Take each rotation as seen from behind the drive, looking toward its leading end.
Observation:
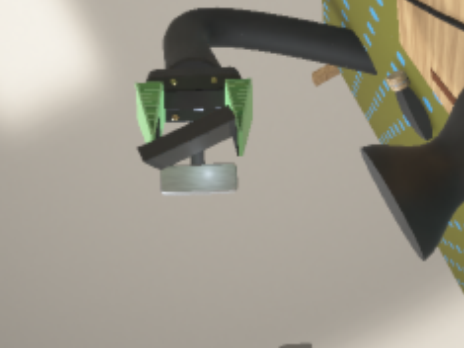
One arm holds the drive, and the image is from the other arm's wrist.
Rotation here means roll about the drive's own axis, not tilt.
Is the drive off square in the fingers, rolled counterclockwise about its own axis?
No

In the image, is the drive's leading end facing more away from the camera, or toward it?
Toward
